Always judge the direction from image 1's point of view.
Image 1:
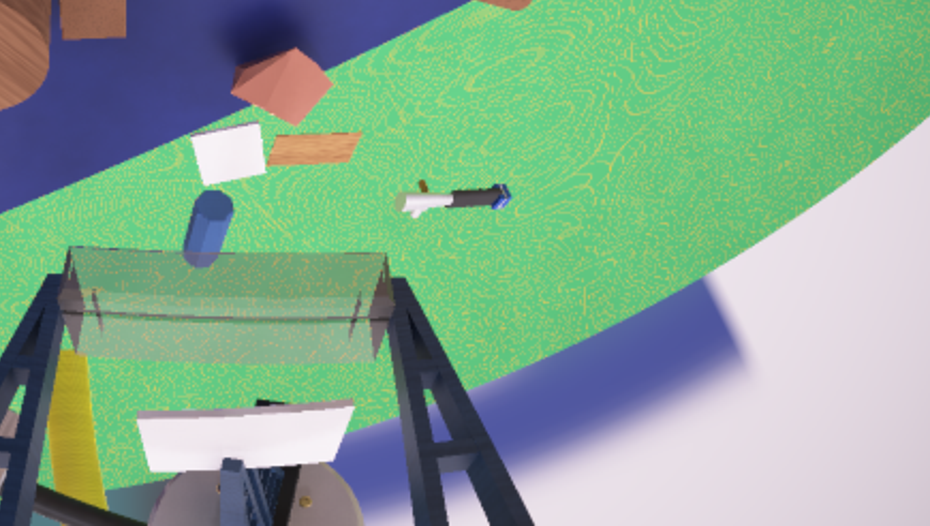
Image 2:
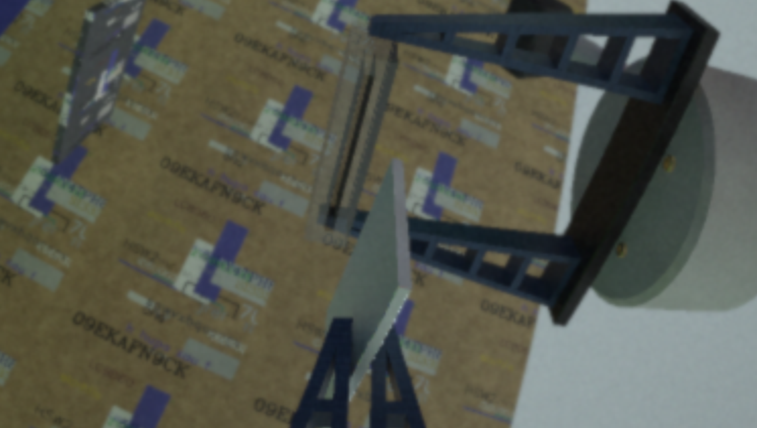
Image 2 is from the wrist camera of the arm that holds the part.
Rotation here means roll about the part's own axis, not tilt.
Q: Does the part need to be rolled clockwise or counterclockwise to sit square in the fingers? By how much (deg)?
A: Clockwise, 17°

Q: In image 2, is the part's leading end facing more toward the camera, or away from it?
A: Away
